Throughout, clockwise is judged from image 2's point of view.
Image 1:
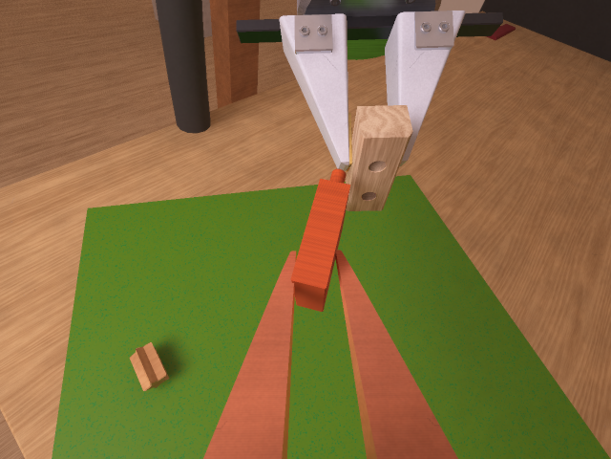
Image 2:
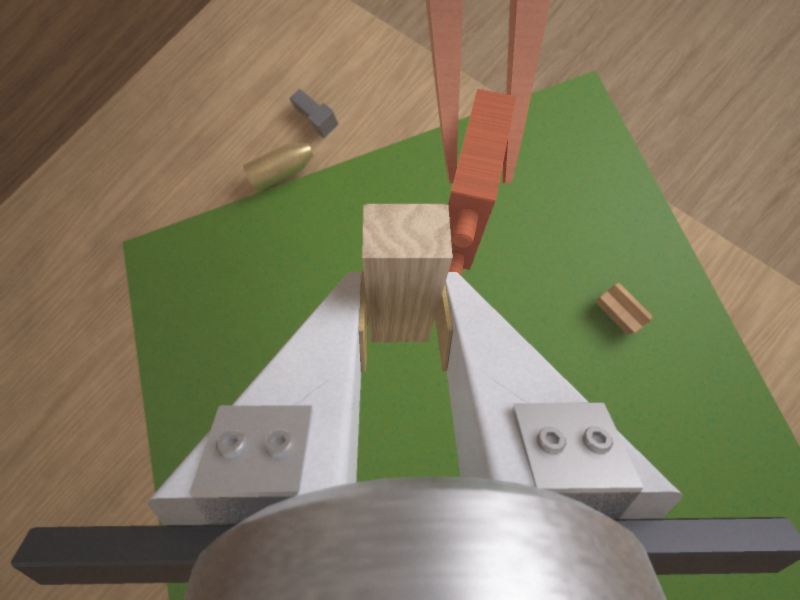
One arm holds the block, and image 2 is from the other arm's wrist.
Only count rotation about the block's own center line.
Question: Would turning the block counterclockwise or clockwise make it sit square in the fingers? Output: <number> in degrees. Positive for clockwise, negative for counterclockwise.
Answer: 0
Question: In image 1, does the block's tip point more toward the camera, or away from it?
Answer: away
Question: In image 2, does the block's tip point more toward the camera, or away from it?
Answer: toward
